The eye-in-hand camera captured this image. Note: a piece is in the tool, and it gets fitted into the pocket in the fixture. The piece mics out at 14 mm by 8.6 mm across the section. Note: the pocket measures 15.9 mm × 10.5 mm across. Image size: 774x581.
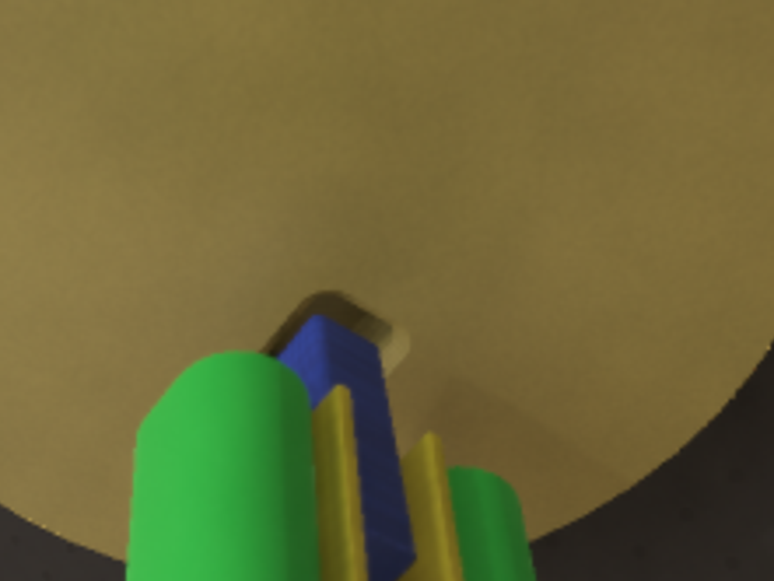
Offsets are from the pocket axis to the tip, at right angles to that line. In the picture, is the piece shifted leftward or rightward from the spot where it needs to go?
It's shifted leftward.

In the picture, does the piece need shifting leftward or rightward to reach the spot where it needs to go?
It needs shifting rightward.

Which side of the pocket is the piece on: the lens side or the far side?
the lens side

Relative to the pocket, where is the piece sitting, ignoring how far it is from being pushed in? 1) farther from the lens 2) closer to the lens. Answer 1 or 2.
2

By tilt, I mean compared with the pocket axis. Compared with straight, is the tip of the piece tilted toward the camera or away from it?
The tip is tilted 4.0° away from the camera.
